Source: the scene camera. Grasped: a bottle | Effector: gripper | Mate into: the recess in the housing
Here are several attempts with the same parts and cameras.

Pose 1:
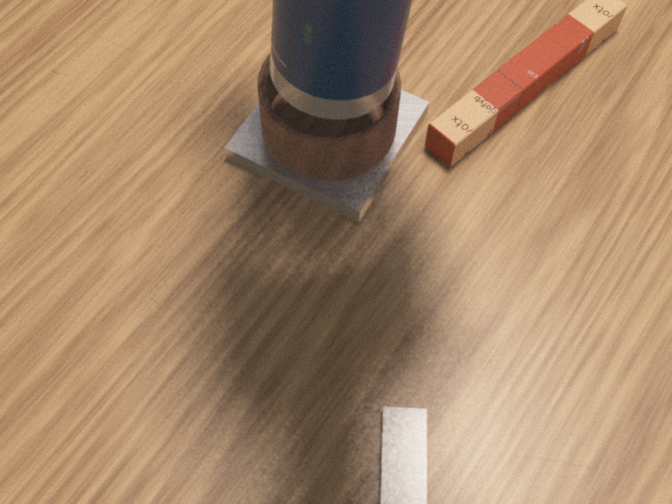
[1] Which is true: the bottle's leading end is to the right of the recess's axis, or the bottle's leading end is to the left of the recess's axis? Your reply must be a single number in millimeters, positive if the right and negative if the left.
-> 1
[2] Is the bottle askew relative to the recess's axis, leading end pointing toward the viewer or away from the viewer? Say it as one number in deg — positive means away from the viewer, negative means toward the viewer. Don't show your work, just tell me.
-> -1.4
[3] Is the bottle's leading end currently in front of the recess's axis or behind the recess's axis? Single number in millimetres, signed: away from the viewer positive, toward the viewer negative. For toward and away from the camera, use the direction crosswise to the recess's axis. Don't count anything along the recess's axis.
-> -2
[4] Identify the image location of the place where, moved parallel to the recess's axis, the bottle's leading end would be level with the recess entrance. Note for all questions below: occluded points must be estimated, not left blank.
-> [331, 87]
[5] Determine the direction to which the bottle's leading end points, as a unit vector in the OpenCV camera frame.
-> [-0.09, 0.51, 0.86]

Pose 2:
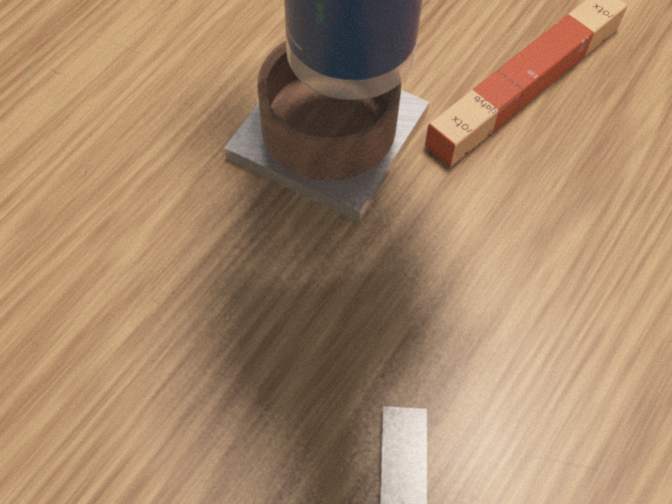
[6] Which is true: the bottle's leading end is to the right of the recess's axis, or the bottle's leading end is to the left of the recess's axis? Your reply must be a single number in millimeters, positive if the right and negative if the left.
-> 8
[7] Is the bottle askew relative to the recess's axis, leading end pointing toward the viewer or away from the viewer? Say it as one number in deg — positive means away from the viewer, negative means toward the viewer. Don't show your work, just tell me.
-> -0.4
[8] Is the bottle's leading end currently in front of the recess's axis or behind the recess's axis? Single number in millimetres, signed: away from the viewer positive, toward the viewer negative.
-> -1
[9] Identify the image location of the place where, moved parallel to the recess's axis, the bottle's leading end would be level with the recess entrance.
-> [349, 85]
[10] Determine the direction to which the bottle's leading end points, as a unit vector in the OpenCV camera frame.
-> [-0.02, 0.49, 0.87]

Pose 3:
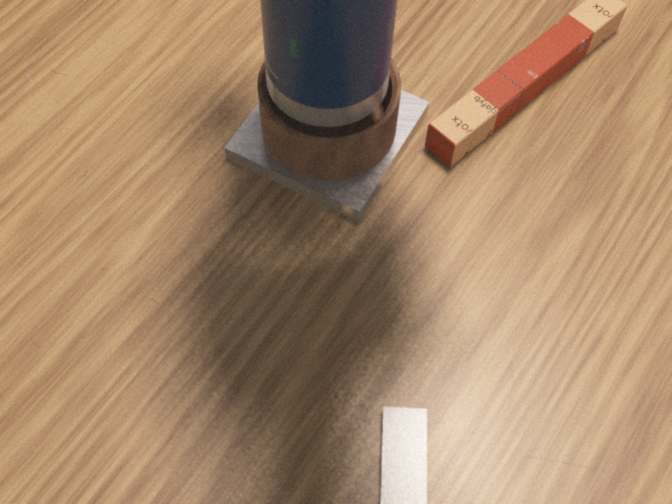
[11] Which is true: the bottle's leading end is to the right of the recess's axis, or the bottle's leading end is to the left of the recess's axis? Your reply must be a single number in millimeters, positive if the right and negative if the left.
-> -1
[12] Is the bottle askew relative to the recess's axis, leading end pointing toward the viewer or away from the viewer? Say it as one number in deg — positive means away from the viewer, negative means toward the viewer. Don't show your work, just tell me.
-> 0.0
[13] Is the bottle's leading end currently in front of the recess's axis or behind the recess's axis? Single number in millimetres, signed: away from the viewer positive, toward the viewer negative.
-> 1
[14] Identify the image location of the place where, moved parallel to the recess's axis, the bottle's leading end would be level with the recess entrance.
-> [327, 82]
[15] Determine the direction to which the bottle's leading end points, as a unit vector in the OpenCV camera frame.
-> [-0.02, 0.49, 0.87]

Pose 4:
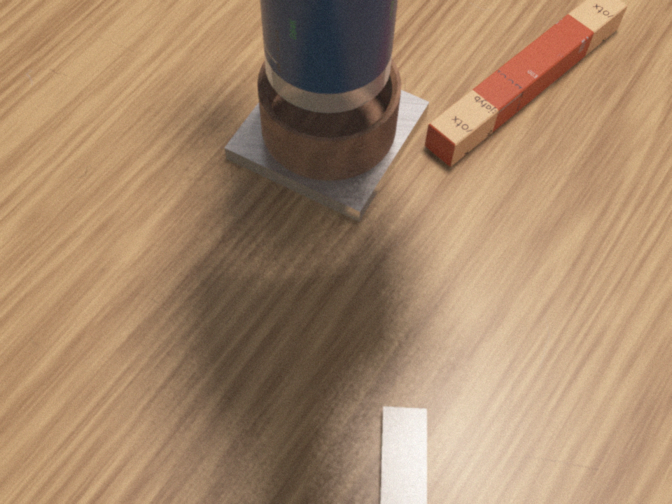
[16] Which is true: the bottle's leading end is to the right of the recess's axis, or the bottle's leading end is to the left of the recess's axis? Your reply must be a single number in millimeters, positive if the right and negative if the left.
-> -1
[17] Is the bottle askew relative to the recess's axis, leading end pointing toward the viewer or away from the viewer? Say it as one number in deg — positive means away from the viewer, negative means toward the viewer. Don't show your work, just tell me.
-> 0.0
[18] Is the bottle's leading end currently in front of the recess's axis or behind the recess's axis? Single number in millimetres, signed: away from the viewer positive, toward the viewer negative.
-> -1
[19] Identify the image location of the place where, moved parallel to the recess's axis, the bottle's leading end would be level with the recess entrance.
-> [327, 84]
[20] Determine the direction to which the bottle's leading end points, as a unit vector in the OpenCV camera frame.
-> [-0.02, 0.49, 0.87]

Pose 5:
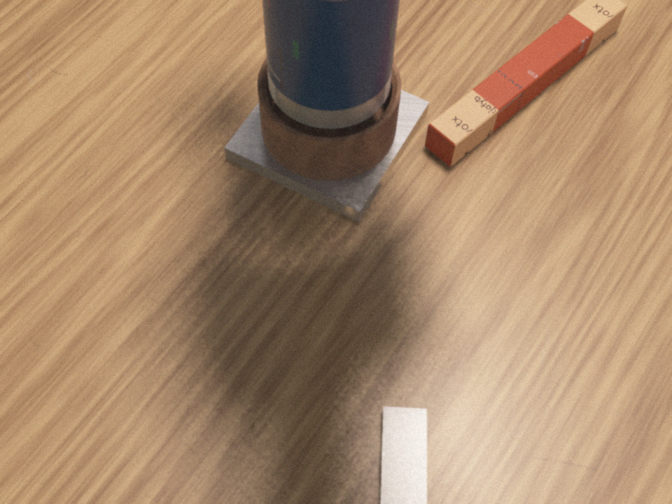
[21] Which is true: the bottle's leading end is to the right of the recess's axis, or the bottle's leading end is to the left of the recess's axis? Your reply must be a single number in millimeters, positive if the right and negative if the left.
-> 0
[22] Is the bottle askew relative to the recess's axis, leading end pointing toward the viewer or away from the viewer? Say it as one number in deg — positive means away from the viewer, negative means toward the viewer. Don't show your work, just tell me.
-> 0.0
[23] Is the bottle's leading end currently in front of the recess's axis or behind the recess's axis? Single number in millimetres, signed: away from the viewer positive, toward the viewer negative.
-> 0
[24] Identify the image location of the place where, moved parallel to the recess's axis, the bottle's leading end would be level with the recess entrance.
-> [329, 83]
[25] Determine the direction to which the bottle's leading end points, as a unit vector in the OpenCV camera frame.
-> [-0.02, 0.49, 0.87]

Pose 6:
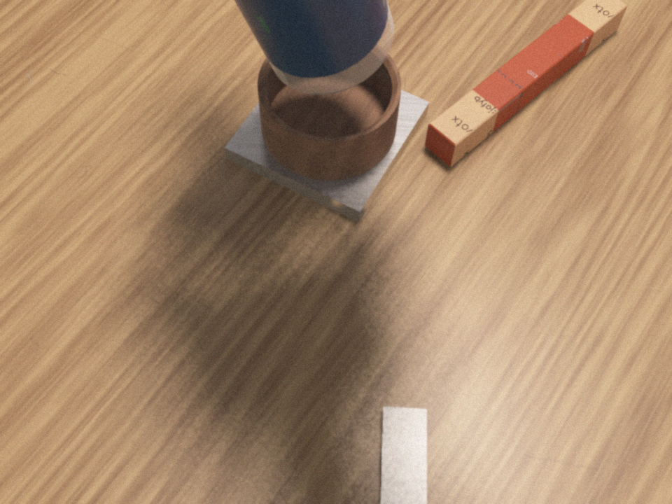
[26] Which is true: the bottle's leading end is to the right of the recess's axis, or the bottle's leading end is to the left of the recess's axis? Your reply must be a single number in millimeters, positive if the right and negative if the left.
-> 1
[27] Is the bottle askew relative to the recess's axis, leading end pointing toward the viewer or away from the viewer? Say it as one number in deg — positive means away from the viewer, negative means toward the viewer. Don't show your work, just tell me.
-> 5.5
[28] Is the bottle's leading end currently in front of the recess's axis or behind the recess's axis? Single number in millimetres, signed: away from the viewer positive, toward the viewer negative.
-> 0
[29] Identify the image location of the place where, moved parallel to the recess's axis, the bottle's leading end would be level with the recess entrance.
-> [331, 82]
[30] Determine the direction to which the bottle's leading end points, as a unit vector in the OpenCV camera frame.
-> [0.26, 0.39, 0.88]

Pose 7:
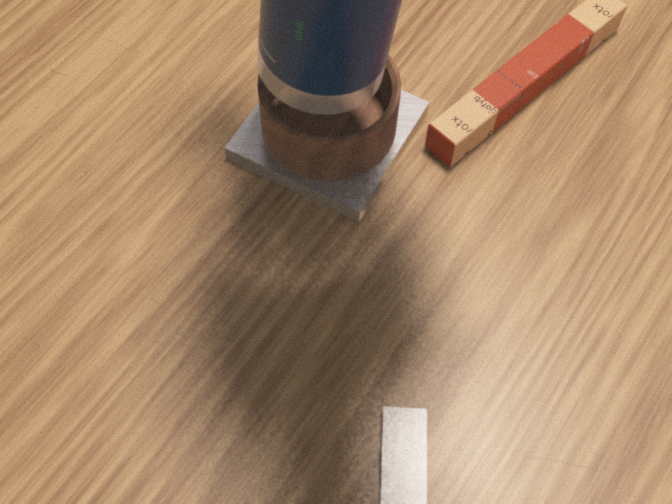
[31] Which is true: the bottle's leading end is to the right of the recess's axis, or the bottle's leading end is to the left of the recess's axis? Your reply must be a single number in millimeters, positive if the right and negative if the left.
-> -4
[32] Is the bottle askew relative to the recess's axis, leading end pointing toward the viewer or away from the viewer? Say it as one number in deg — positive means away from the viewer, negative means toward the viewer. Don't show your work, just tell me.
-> 0.6
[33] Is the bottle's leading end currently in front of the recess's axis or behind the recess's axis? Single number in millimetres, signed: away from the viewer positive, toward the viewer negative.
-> -3
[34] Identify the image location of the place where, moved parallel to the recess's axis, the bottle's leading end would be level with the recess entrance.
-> [320, 89]
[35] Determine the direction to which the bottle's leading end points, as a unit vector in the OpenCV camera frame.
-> [-0.12, 0.47, 0.87]

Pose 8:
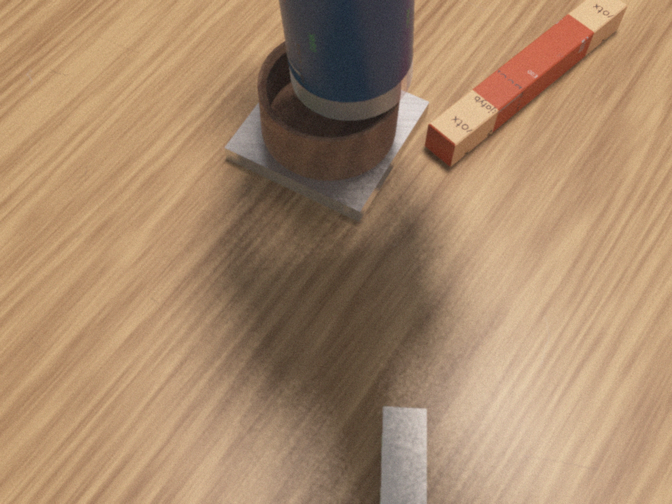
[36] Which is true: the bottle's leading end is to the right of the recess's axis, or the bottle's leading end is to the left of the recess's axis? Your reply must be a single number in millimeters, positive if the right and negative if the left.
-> 9
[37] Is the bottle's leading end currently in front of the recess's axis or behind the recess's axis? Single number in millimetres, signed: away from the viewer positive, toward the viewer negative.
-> 3
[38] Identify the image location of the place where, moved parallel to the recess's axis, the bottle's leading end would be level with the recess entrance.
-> [351, 78]
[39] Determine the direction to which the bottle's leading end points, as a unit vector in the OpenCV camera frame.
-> [0.06, 0.49, 0.87]
